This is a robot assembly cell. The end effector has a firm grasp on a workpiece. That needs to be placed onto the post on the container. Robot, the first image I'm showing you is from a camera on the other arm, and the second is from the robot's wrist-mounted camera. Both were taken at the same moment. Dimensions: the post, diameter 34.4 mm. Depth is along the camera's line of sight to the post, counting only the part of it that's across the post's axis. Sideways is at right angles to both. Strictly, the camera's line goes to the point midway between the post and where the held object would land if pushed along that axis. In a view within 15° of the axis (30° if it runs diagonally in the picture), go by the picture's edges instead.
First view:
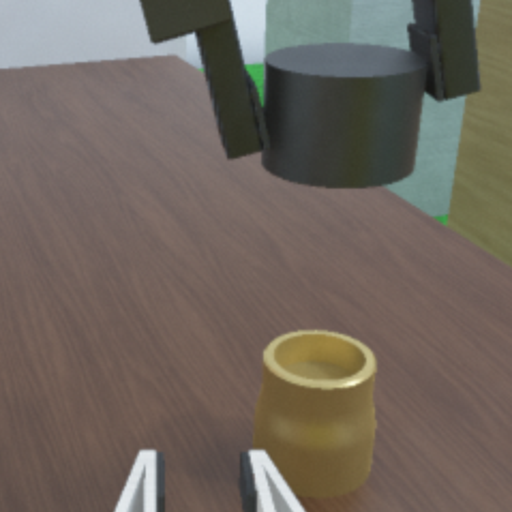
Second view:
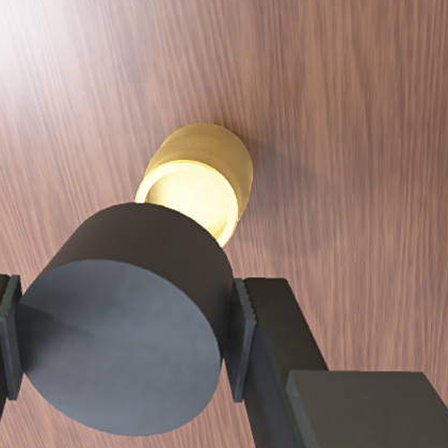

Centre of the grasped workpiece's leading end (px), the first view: (336, 163)
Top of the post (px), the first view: (319, 356)
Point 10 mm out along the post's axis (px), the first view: (321, 327)
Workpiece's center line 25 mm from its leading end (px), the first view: (344, 67)
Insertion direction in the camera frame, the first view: [0.02, 0.88, 0.47]
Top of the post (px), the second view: (184, 213)
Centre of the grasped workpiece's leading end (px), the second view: (145, 287)
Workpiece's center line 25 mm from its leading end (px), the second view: (116, 350)
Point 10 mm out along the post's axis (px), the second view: (179, 225)
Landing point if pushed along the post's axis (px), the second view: (191, 191)
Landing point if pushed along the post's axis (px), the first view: (319, 369)

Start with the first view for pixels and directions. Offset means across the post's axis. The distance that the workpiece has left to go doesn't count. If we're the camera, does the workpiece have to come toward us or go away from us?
away from us

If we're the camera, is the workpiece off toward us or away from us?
toward us
